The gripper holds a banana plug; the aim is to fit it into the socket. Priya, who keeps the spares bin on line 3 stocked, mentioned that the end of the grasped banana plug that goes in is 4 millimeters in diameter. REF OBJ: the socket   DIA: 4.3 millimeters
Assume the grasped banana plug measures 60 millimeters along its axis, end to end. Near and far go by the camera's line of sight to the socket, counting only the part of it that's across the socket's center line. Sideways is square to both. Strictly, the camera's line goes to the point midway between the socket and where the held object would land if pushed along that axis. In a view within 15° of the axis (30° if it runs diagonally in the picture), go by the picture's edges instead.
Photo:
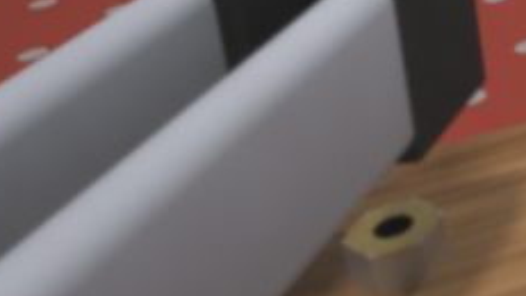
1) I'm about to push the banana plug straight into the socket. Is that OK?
Yes. It's lined up and straight, so push it straight in.
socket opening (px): (393, 226)
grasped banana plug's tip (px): (385, 176)
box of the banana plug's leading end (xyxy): [372, 169, 399, 184]
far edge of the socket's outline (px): (391, 216)
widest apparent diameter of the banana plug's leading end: 28 px
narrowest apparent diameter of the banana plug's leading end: 13 px
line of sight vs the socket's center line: 57°
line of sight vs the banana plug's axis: 59°
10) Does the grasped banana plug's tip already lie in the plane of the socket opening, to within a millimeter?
no
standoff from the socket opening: 7 mm
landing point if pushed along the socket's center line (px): (394, 226)
